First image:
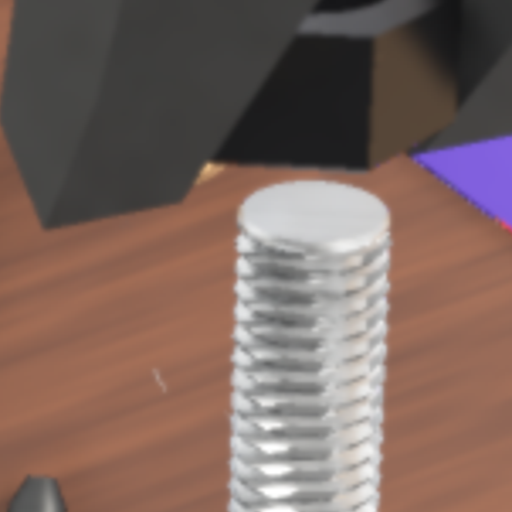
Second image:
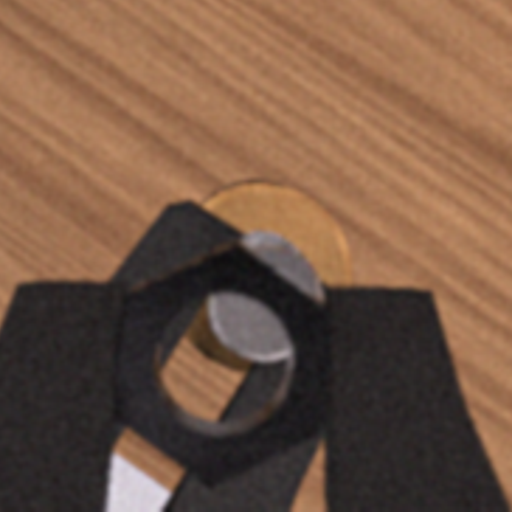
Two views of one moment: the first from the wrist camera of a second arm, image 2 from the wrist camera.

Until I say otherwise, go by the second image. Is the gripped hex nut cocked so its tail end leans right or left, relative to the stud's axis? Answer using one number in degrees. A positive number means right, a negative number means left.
0.0
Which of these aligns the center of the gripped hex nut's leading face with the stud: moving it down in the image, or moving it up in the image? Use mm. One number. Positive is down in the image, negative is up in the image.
-2.9
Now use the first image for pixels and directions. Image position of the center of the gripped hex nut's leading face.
(300, 117)
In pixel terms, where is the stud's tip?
(314, 210)
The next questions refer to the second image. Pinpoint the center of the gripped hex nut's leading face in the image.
(224, 354)
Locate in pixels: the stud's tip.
(266, 302)
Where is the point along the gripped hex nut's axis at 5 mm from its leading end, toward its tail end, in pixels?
(224, 361)
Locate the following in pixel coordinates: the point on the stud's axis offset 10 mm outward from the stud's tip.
(268, 312)
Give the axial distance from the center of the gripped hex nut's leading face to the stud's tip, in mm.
6.7 mm
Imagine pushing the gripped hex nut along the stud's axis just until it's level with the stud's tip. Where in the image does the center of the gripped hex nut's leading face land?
(224, 345)
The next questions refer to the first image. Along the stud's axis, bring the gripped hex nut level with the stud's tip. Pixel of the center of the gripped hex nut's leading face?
(296, 244)
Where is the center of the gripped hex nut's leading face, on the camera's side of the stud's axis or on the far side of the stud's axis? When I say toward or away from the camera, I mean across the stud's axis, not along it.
camera's side
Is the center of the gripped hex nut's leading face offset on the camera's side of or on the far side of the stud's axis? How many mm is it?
camera's side, 3.9 mm
